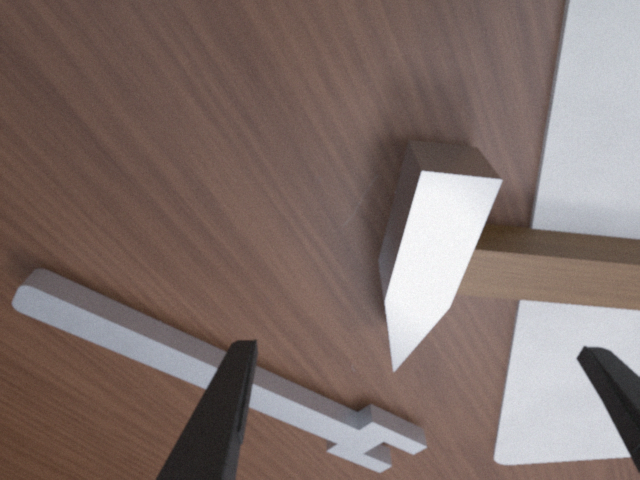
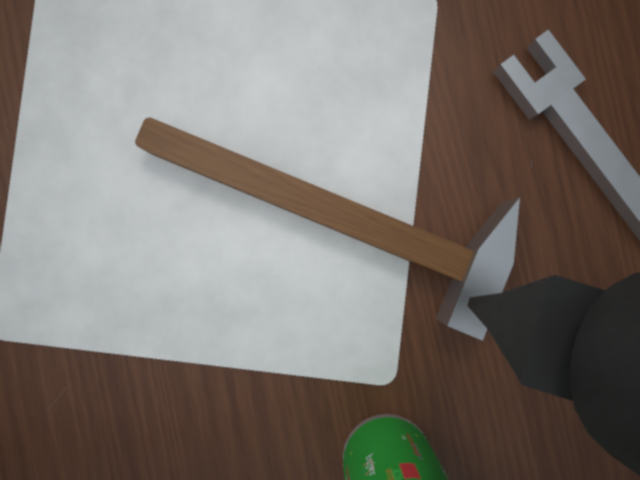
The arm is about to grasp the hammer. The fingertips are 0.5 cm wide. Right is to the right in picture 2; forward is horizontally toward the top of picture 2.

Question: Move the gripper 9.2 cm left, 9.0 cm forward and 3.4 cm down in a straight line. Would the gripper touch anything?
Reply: No.
